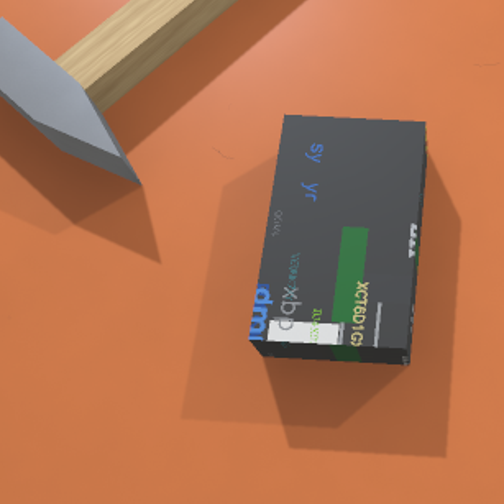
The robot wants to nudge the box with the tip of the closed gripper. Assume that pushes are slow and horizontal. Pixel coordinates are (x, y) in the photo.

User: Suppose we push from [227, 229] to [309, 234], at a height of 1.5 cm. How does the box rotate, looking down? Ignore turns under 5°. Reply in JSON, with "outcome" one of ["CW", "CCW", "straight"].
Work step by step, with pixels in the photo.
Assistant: In the photo, it goes mostly right.
The center of mass is at [345, 237].
The push's line passes through the center of mass.
Pushing right, through the center of mass, slides it with almost no turn.
Answer: {"outcome": "straight"}
